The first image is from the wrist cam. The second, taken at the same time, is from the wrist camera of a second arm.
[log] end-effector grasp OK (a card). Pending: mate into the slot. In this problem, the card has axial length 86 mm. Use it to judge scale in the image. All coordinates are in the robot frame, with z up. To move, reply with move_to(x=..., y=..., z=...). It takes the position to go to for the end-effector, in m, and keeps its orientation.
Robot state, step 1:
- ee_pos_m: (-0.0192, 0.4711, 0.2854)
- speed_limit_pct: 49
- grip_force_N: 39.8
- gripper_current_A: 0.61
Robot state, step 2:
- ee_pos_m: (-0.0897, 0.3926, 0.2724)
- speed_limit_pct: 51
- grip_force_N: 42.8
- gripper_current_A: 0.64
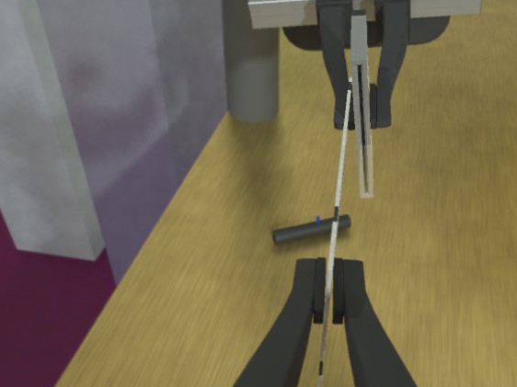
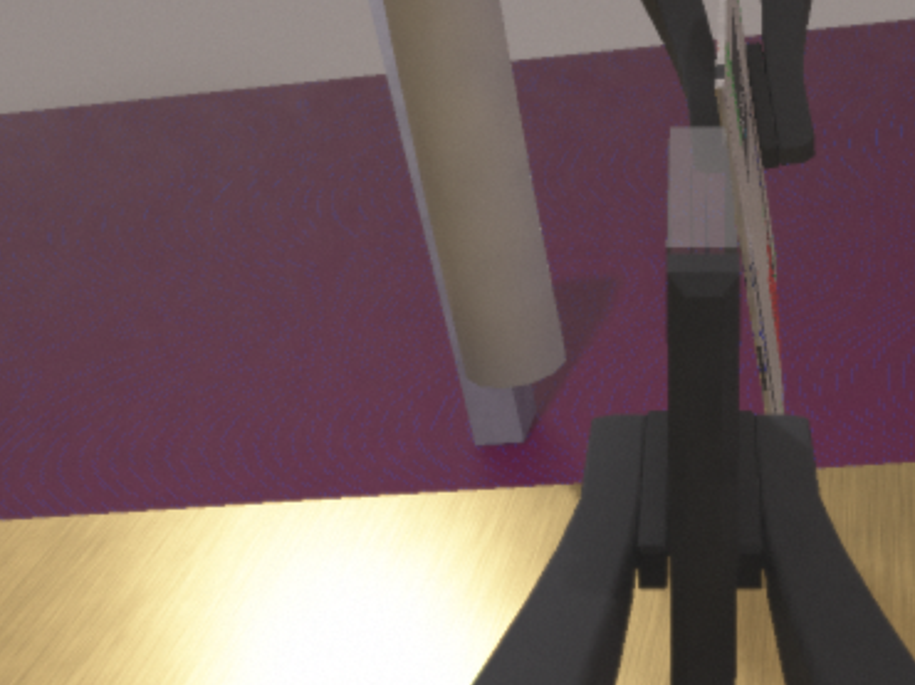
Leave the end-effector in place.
move_to(x=-0.0897, y=0.3926, z=0.2724)
